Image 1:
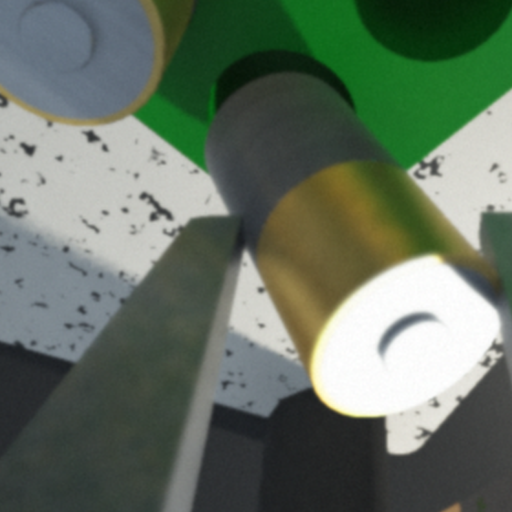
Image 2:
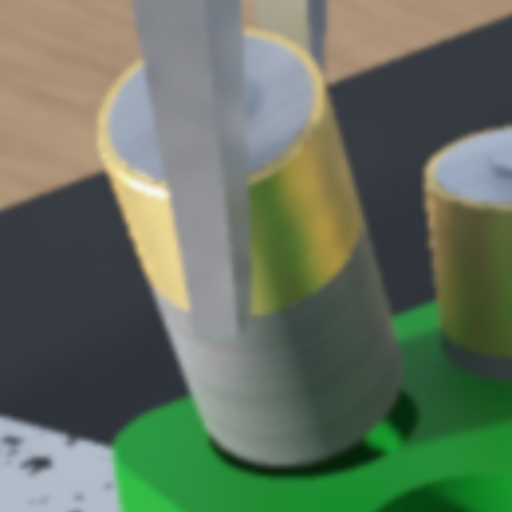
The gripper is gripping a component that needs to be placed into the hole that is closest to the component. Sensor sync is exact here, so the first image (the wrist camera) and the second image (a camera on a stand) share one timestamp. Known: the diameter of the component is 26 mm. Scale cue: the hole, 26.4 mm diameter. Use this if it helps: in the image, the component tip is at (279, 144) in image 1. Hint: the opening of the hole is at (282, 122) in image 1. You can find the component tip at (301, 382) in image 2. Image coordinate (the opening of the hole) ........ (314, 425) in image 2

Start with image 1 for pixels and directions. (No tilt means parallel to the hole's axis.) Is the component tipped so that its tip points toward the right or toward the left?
Its tip points toward the left.
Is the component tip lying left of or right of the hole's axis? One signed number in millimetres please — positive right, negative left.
0.2
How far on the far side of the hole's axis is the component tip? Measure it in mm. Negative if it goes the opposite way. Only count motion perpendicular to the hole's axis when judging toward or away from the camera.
0.9
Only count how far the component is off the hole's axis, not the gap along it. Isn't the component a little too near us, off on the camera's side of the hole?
No
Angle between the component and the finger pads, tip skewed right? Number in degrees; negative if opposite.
-23
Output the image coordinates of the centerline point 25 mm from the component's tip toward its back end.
(335, 226)
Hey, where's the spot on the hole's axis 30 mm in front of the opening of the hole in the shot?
(265, 223)
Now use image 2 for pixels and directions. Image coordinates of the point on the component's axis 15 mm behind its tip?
(276, 306)
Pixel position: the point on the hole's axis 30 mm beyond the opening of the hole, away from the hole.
(287, 209)
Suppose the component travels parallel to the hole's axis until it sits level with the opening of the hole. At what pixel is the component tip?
(306, 425)
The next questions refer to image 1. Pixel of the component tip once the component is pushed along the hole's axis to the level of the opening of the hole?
(282, 126)
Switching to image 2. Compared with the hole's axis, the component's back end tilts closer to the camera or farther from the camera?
Closer
